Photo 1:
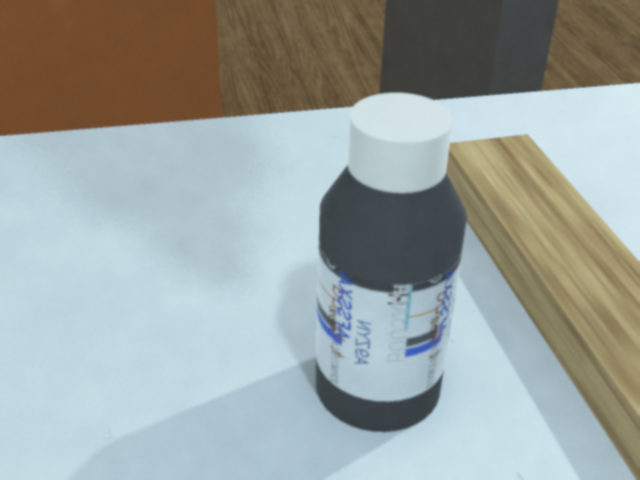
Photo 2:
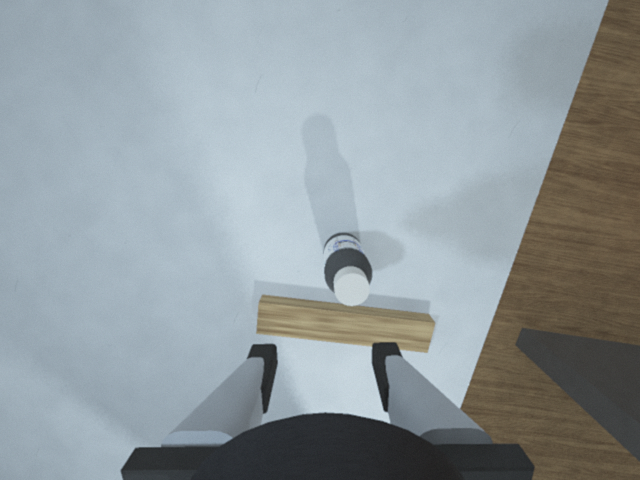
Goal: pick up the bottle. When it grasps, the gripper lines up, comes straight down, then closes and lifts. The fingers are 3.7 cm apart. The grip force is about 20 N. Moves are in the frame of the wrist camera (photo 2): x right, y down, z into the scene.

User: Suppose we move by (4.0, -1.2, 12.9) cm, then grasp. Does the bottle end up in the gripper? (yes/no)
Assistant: no
